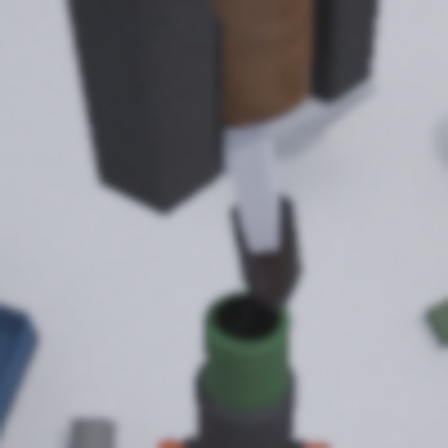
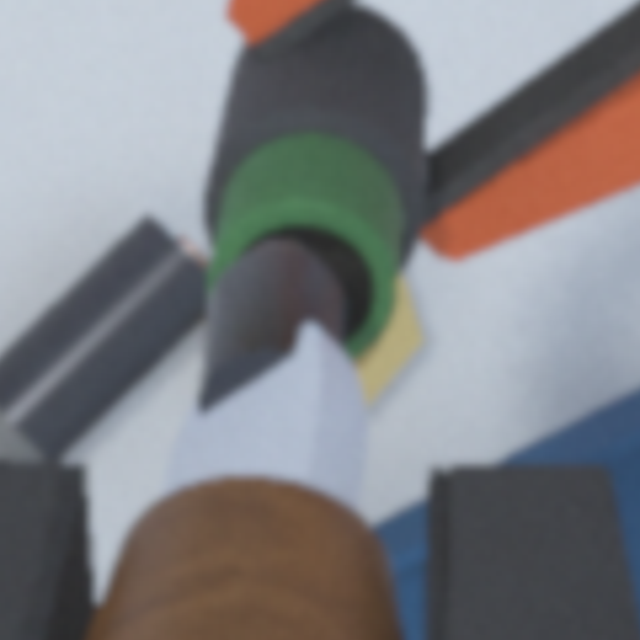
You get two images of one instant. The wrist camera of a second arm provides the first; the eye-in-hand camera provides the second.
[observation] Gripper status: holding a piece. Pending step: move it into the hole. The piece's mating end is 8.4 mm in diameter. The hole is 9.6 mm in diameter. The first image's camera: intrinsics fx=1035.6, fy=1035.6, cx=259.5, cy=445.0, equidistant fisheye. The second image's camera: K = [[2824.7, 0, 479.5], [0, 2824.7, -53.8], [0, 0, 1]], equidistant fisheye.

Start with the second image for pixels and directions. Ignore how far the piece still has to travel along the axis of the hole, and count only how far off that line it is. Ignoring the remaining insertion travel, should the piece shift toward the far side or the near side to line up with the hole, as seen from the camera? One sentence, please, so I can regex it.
It should shift toward the far side.
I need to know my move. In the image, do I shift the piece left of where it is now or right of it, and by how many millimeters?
Right of it, 1.6 mm
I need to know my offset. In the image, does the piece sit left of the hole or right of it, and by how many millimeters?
Left of it, 1.6 mm
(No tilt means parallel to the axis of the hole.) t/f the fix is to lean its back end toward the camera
true
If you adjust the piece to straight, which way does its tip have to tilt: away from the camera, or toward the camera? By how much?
Away from the camera, 12 degrees
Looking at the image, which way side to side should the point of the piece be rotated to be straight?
Right
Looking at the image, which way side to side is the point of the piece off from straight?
Left
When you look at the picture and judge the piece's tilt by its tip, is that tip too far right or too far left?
The tip is too far left.
